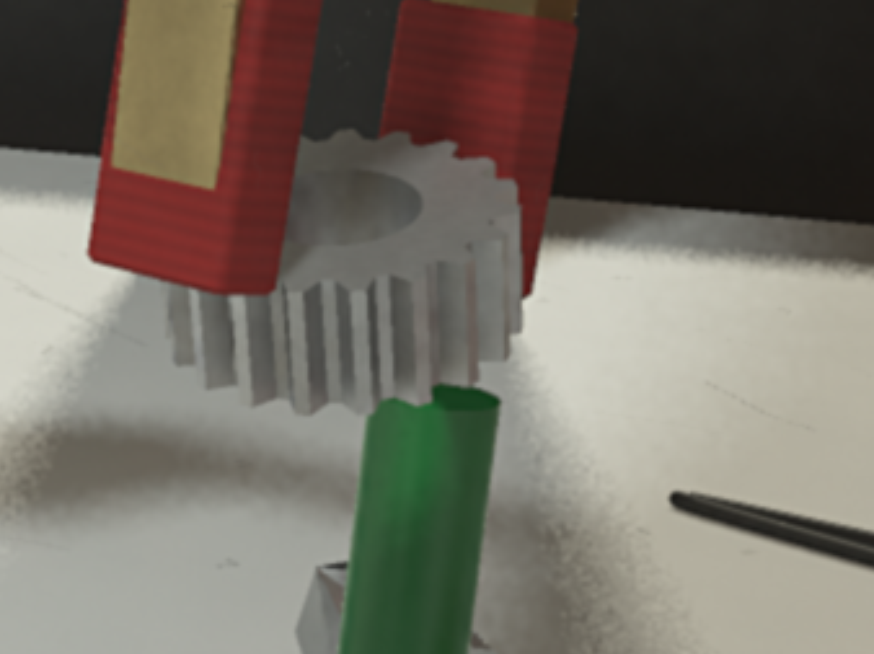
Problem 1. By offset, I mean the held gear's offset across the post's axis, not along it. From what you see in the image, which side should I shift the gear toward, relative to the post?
The right
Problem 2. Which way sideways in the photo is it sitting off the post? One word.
left
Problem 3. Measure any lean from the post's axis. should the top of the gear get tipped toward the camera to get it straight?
no
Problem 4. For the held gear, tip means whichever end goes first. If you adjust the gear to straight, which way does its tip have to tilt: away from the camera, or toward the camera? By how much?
Toward the camera, 17 degrees
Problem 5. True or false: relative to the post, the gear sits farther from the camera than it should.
False
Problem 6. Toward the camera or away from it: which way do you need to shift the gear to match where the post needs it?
Away
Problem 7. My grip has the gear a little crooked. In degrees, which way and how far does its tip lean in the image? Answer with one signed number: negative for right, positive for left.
-8°
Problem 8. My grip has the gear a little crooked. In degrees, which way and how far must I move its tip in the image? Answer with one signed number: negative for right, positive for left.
8°
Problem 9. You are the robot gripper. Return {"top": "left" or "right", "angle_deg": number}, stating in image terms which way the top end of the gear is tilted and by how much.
{"top": "left", "angle_deg": 8}
